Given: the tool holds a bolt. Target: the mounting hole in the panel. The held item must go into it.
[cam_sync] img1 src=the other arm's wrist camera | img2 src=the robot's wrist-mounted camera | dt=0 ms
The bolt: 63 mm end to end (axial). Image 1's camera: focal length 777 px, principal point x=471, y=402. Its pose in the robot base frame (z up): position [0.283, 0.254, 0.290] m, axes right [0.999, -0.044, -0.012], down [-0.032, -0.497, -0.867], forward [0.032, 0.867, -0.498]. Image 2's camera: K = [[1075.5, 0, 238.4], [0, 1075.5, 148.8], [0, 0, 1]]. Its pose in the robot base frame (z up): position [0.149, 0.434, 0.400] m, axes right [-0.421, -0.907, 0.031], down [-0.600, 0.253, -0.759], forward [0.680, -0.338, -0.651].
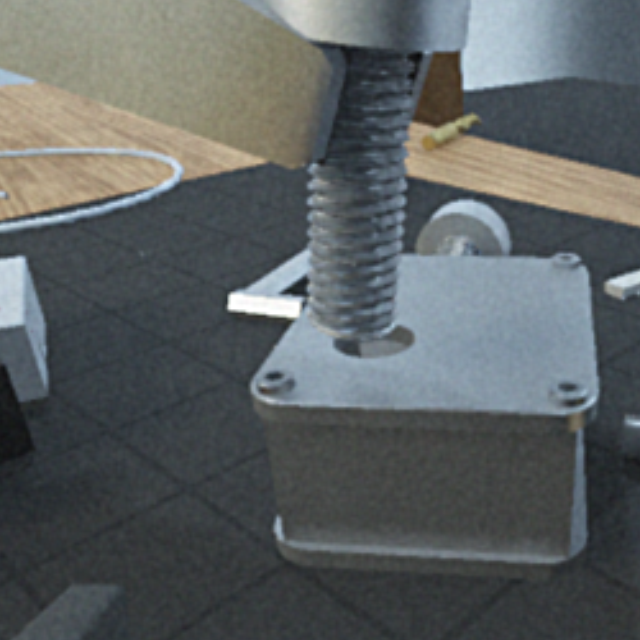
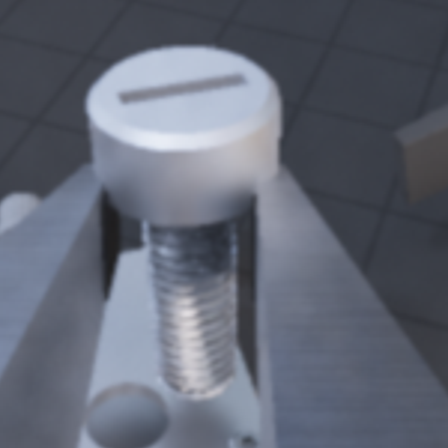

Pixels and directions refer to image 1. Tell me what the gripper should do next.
Swing the bolt's tail end 7 deg left, pivoting on its lower end. Move the bolt 3.8 mm right and 13.3 mm to the far side. Then guide it straight in.
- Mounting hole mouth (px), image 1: x=374, y=339
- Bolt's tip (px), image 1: x=352, y=321
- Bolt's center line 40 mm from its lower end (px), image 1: x=362, y=82
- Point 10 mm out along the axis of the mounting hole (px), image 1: x=370, y=292
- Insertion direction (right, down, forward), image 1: [0.01, 0.87, 0.50]
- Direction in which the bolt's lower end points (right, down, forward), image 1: [-0.12, 0.86, 0.50]
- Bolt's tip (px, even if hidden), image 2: x=196, y=371
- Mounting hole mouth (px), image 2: x=126, y=417
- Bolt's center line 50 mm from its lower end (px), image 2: x=186, y=153
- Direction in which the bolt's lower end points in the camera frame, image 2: [0.01, 0.83, 0.55]
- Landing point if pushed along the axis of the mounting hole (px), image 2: x=196, y=402
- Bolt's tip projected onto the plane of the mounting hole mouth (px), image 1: x=357, y=371
